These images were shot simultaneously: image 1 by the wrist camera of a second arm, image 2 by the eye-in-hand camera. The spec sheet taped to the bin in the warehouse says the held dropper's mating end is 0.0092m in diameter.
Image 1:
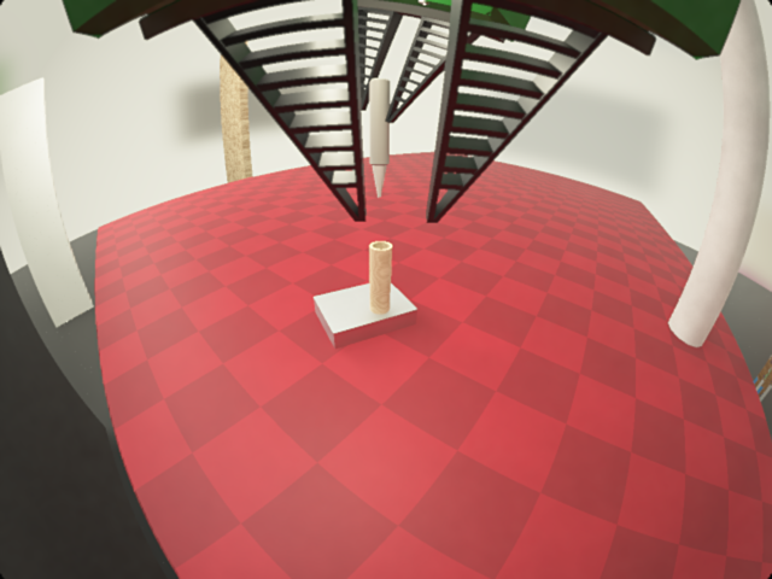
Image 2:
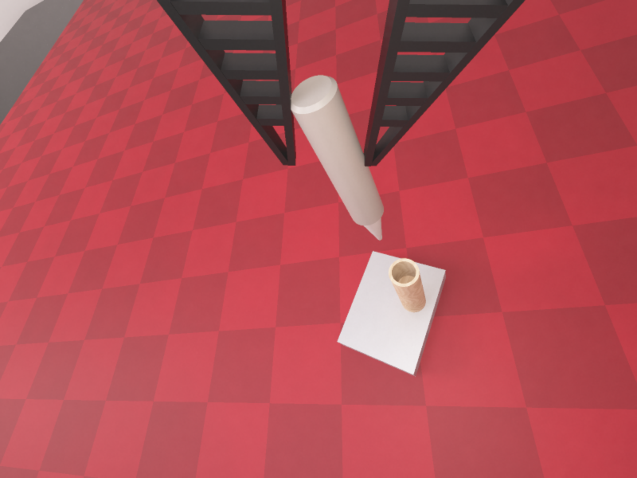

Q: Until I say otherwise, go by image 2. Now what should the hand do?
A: Move the held dropper 4 mm to the right and 6 mm nearer to the camera. Then push it straight in.
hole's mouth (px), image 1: (380, 245)
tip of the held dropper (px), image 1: (379, 197)
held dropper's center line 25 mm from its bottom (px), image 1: (379, 158)
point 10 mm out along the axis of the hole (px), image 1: (381, 231)
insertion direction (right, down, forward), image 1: [-0.02, 0.85, 0.52]
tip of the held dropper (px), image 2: (379, 238)
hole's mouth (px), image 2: (403, 272)
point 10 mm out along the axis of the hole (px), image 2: (401, 264)
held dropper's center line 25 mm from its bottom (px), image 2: (365, 206)
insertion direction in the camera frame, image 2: [0.35, 0.44, 0.83]
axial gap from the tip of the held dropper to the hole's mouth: 31 mm
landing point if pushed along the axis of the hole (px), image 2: (391, 265)
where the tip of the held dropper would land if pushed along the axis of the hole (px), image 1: (378, 241)

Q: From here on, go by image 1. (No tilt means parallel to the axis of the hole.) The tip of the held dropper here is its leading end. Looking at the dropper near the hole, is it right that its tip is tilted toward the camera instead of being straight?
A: Yes

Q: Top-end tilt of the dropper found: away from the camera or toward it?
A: The top end is tilted 2° away from the camera.
